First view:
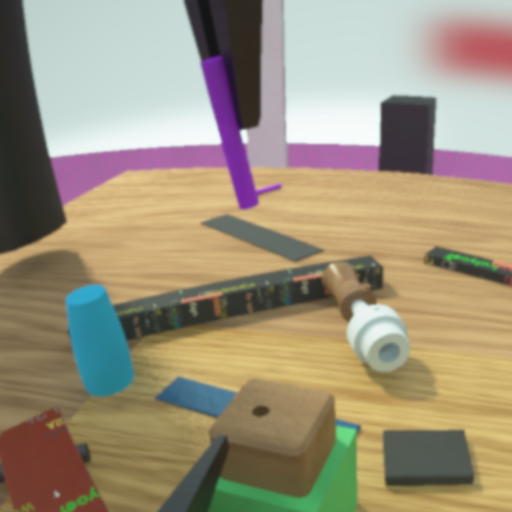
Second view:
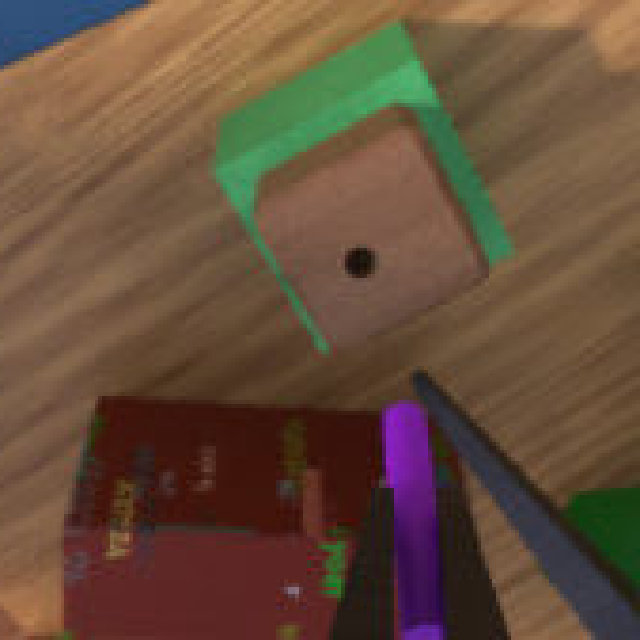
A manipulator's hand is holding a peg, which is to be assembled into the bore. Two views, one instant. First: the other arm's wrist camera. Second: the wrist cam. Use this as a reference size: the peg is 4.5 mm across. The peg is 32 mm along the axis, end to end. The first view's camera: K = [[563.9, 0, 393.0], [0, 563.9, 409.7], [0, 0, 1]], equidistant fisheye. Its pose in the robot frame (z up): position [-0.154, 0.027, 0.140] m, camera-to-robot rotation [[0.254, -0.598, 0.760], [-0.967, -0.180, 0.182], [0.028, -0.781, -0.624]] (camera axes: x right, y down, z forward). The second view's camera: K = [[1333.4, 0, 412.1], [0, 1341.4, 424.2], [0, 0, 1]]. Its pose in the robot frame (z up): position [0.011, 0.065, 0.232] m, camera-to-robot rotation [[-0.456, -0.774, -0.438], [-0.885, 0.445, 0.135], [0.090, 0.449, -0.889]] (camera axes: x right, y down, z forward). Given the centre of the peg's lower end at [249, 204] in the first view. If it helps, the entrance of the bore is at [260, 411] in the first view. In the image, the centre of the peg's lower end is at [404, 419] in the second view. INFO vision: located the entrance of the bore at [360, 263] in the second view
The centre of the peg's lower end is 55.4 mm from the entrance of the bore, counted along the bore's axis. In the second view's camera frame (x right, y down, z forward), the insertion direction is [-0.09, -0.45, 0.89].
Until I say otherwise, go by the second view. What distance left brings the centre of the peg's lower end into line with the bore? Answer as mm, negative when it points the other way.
+2.0
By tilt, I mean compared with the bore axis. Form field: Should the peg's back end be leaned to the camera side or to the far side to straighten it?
The back end should be leaned 10.6° to the camera side.
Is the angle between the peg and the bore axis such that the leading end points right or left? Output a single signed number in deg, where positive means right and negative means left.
+2.9
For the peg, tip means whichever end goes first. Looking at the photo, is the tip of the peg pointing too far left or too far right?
It's pointing too far right.
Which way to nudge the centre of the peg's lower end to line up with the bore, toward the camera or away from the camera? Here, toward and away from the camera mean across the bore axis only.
Away
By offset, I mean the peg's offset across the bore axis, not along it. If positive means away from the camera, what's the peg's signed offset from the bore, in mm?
-2.0 mm
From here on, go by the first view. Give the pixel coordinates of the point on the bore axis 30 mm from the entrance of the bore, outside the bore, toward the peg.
[246, 310]
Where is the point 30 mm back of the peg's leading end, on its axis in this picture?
[214, 71]
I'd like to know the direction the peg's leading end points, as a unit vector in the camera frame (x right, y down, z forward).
[0.12, 0.69, 0.71]
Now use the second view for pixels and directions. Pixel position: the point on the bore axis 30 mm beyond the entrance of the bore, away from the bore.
[374, 345]
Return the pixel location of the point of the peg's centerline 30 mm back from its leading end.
[424, 622]
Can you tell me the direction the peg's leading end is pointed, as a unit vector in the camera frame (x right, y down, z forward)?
[-0.07, -0.61, 0.79]
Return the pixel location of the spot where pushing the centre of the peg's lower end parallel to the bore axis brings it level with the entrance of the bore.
[371, 247]
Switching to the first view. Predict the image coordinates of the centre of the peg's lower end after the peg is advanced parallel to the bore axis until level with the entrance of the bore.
[271, 409]
